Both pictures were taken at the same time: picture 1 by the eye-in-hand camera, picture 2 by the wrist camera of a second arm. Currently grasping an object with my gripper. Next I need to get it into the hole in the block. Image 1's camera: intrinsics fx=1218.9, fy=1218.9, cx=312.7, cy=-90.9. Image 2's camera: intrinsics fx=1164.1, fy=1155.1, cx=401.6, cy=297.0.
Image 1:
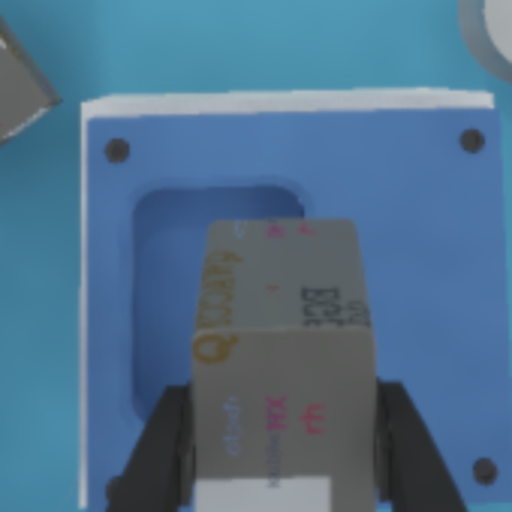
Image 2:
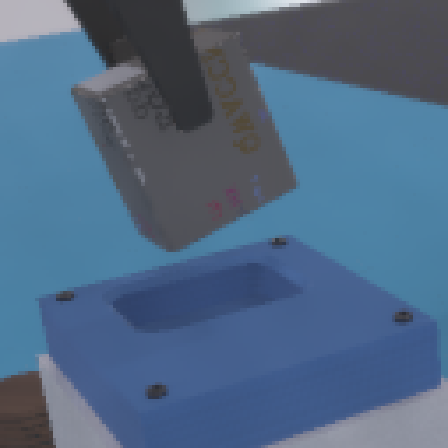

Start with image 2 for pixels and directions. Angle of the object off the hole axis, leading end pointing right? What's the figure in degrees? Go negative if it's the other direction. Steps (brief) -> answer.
Leading end at (218, 209)
10 mm back along its center line: (201, 170)
If it were straight, that would be at (212, 167)
The difference has a component of 11.9 px left
At about 4.52 px/mm, that's 11.9 / 4.52 = 2.6 mm
Its tail end leans asin(2.6 / 10) = 15° that way, so its leading end points right
So: 15
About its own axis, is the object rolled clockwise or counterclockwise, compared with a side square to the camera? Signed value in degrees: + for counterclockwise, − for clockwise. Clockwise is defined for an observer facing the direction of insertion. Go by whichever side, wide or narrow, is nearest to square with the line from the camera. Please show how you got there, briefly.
Across its leading end, its midline runs from (153, 243) to (280, 176)
Square to the camera, that would run from (149, 238) to (286, 181)
So it's rolled about 15° counterclockwise
So: 15
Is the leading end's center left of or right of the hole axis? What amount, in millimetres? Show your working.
Leading end at (218, 209), hole at (206, 289)
Gap along the axis ≈ 22.4 mm
Pushed straight in, it lands at (230, 299)
Its miss has a component of 22.2 px right
Scale that way ≈ 4.26 px/mm
Offset = 22.2 / 4.26 = 5.2 mm
So: 5.2 mm right
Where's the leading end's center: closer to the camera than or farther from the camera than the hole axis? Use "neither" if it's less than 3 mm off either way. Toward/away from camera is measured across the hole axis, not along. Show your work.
Leading end at (218, 209), hole at (206, 289)
Gap along the axis ≈ 22.4 mm
Pushed straight in, it lands at (230, 299)
Its miss has a component of 13.3 px closer to the camera
Scale that way ≈ 1.54 px/mm
Offset = 13.3 / 1.54 = 8.6 mm
So: closer
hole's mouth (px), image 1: (219, 308)
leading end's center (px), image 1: (283, 320)
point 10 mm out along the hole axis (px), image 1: (219, 319)
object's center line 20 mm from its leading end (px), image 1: (283, 385)
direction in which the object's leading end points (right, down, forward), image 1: [-0.03, -0.13, 0.99]
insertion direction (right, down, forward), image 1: [-0.09, 0.13, 0.99]
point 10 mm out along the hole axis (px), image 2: (201, 250)
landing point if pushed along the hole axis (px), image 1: (275, 294)
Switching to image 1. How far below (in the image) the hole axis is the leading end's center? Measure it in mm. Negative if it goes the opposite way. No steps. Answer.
-2.2
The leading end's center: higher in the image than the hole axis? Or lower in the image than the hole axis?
higher
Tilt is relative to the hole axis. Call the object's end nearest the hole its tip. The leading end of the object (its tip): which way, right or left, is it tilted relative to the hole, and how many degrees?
Right, 3°
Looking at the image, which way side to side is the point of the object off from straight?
Right
